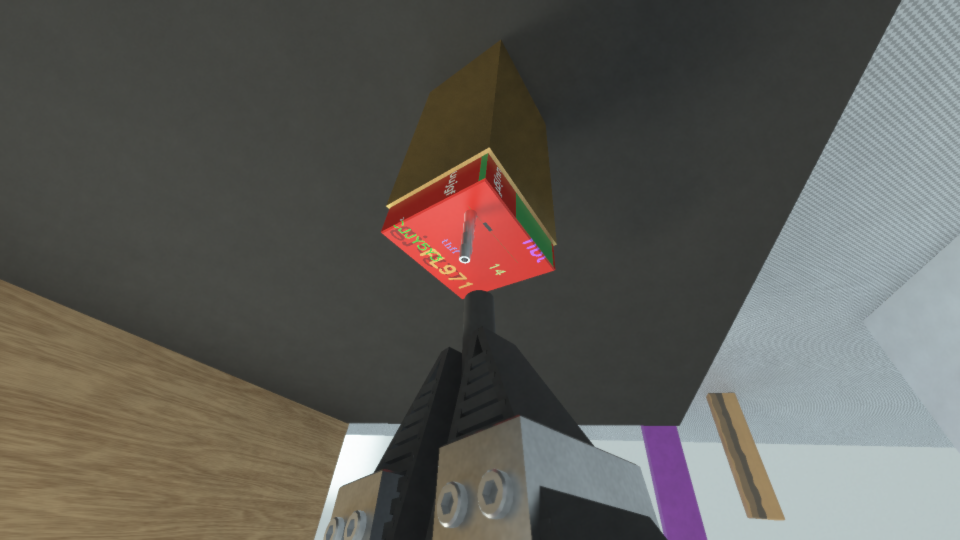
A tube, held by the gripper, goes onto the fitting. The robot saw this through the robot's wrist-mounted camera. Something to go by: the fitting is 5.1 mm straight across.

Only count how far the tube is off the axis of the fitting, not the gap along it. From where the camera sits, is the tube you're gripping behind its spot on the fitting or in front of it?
In front

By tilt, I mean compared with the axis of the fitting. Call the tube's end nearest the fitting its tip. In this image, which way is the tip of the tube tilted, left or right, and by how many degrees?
Left, 4 degrees

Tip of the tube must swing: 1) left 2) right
2

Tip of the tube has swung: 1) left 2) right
1

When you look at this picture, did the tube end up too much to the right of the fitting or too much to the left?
right

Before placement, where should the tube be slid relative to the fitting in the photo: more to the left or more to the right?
It should be slid more to the left.

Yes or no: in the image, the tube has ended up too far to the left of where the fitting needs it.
No

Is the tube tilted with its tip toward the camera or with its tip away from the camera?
It's tilted 9° with its tip away from the camera.

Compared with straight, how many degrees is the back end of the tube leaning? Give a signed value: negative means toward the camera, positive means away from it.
-9°

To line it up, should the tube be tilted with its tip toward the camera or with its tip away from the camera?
Tilt it 9° with its tip toward the camera.
